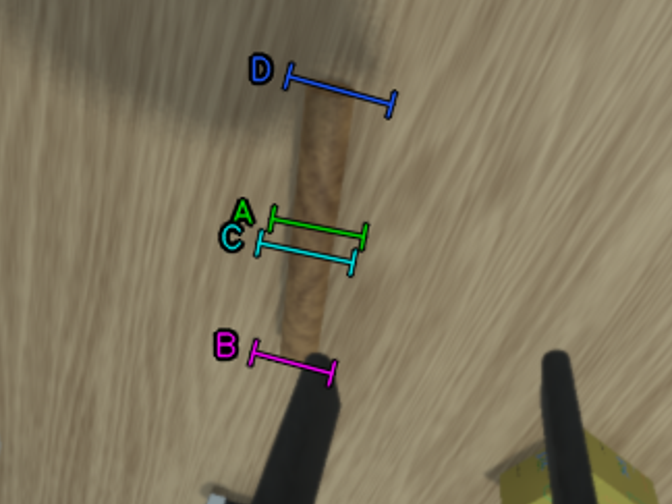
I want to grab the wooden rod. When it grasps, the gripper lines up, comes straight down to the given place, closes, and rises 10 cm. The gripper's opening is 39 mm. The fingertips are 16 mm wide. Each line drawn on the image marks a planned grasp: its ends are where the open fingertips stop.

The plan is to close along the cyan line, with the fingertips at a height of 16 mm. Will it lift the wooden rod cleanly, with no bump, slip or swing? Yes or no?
No
